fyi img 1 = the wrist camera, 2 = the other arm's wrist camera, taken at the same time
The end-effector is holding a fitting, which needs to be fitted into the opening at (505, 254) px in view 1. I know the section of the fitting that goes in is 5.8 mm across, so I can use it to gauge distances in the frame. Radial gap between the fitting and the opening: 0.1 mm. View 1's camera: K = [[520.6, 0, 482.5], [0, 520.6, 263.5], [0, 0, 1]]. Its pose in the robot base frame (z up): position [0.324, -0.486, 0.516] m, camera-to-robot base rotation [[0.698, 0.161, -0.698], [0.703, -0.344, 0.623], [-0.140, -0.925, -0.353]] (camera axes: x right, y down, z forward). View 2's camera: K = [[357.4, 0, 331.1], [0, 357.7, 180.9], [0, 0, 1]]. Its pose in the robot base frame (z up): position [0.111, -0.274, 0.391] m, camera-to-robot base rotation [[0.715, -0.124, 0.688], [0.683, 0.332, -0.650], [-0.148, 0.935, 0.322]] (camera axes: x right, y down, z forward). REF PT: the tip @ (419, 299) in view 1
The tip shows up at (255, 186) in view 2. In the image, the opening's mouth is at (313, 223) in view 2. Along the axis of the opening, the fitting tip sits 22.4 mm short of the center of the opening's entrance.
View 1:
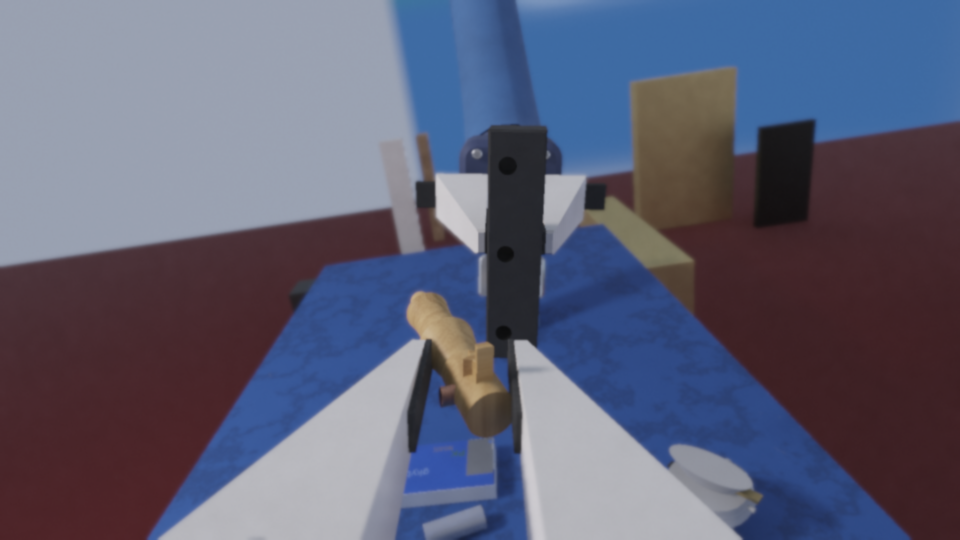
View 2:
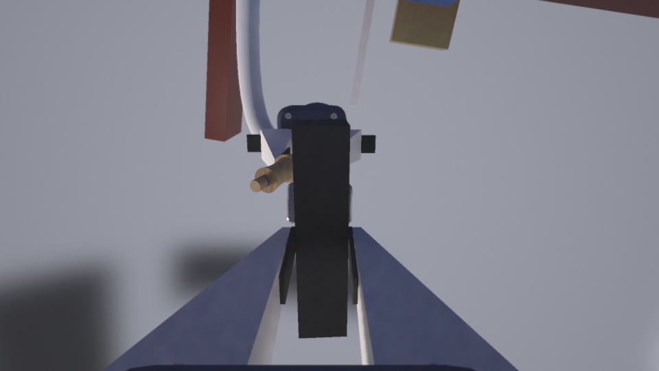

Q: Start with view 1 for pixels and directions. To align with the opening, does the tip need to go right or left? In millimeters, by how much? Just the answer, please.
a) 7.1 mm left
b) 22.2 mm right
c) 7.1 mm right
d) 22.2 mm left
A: b

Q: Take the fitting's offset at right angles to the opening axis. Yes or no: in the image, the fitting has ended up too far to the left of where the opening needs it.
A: Yes

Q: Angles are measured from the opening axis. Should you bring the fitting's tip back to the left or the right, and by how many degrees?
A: The right, 25°

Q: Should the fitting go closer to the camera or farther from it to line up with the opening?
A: Closer

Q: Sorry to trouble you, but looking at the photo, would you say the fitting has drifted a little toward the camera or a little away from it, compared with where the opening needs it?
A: away
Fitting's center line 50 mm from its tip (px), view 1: (473, 386)
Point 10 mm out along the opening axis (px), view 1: (504, 263)
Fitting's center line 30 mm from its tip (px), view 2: (287, 168)
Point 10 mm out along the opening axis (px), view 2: (313, 213)
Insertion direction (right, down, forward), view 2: [0.06, 0.30, -0.95]
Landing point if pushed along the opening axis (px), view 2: (246, 204)
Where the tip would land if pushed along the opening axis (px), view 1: (432, 274)

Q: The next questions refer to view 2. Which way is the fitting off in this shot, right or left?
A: It's off to the left.
